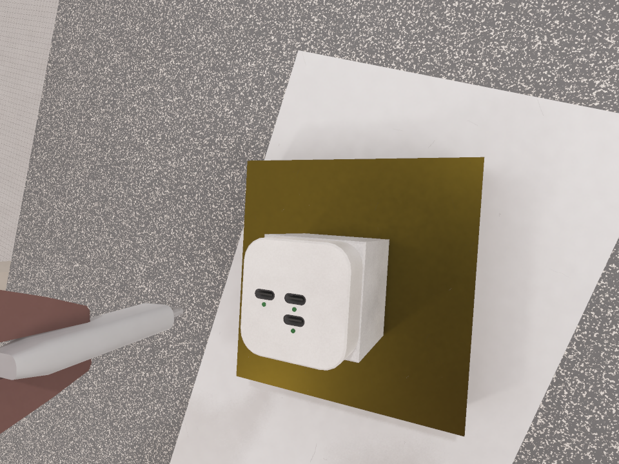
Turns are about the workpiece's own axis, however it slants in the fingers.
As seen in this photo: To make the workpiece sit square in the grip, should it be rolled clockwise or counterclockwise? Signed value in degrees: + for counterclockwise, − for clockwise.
0
